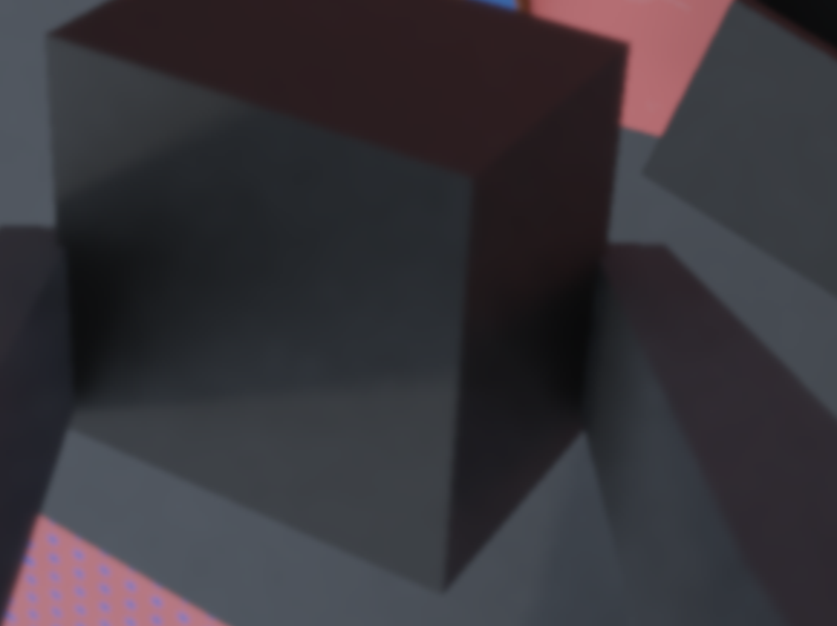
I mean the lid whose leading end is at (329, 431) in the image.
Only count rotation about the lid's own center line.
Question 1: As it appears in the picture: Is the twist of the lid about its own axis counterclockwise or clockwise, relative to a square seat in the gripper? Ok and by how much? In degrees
32° clockwise
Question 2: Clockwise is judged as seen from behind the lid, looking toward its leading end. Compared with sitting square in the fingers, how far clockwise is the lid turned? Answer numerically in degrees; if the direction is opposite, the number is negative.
32
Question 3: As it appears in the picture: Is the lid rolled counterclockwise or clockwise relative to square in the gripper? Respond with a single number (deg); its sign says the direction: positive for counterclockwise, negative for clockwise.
-32
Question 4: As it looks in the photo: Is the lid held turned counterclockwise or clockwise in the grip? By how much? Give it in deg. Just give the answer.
32° clockwise
